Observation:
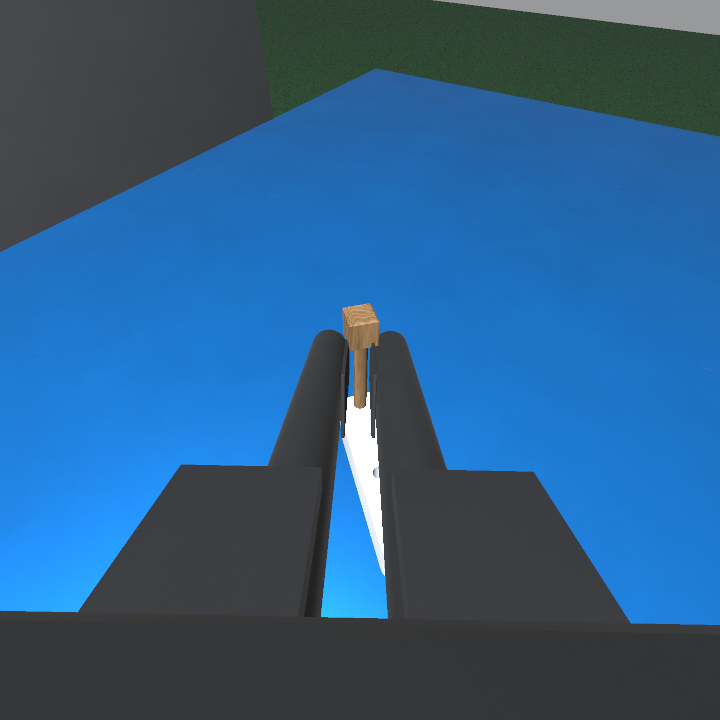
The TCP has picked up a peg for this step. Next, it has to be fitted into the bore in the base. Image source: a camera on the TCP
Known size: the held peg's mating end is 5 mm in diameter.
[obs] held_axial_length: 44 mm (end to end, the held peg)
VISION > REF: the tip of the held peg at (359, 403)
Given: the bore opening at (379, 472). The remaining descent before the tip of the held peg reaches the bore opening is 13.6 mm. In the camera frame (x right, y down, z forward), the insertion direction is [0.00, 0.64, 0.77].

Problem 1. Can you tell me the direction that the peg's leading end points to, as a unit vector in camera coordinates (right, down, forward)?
[0.00, 0.69, 0.72]
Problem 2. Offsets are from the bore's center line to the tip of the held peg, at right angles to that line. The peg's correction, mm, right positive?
8.4 mm
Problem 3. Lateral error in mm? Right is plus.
-8.4 mm
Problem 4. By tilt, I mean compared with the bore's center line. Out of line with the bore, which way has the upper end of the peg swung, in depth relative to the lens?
Away from the lens
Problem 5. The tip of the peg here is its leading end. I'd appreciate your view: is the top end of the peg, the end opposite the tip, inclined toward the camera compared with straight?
No
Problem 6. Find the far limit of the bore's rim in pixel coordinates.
(379, 466)
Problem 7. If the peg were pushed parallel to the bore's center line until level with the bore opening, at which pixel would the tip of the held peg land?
(360, 422)
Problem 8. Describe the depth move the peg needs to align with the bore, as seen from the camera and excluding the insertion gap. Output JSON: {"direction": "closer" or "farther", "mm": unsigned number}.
{"direction": "closer", "mm": 21.5}
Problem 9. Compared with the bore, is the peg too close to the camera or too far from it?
Too far
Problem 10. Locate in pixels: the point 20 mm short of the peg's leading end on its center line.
(360, 368)
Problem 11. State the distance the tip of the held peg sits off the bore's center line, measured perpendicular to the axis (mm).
23.1 mm
